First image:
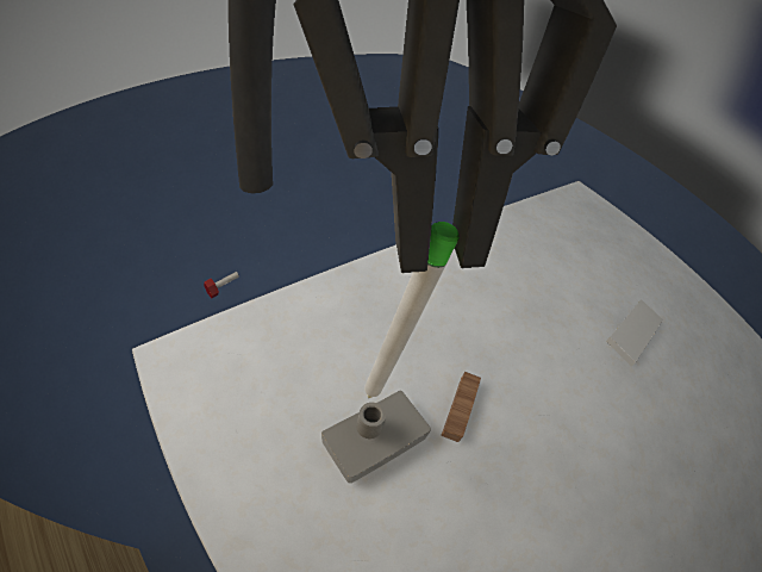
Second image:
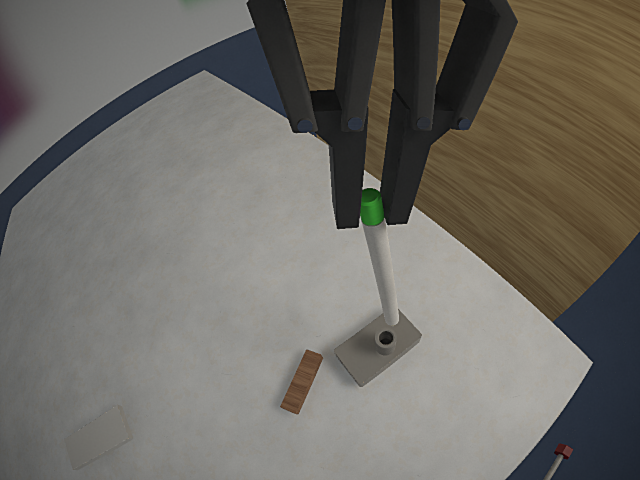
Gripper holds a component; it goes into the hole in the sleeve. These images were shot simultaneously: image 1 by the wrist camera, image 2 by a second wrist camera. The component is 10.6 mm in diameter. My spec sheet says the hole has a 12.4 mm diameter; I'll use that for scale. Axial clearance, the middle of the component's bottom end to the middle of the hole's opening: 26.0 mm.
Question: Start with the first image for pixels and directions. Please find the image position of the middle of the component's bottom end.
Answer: (368, 397)

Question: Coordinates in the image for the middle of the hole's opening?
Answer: (372, 414)

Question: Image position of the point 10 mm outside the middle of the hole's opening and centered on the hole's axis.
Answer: (374, 408)

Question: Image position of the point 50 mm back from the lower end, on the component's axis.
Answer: (386, 359)

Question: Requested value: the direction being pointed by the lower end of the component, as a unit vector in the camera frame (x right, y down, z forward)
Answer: [-0.22, 0.65, 0.73]

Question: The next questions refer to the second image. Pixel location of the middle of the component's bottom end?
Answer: (393, 325)

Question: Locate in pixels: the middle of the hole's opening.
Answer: (385, 337)

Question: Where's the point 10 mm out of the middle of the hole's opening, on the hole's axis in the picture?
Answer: (386, 333)

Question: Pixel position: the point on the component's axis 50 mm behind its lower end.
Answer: (388, 296)

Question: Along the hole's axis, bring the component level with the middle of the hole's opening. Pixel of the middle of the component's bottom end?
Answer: (392, 336)

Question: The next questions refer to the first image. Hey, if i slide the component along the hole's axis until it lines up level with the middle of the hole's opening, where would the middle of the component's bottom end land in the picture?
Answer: (365, 414)

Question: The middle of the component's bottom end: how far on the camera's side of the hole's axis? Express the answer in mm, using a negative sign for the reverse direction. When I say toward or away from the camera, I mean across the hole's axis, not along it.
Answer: +2

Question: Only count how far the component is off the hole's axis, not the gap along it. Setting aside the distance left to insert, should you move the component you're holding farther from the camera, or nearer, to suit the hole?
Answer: Farther

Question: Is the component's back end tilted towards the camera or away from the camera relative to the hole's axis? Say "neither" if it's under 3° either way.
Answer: neither

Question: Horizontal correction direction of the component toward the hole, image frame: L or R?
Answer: R

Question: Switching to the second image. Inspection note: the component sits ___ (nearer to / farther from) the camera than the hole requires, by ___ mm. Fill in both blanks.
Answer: Farther from, 2 mm

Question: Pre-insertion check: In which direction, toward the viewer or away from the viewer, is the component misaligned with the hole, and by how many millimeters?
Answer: Away from the viewer, 2 mm

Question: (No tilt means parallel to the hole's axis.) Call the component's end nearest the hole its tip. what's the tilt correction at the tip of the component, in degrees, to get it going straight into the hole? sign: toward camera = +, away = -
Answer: -2°

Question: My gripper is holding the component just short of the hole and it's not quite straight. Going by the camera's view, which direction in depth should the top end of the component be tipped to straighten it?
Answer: Toward the camera
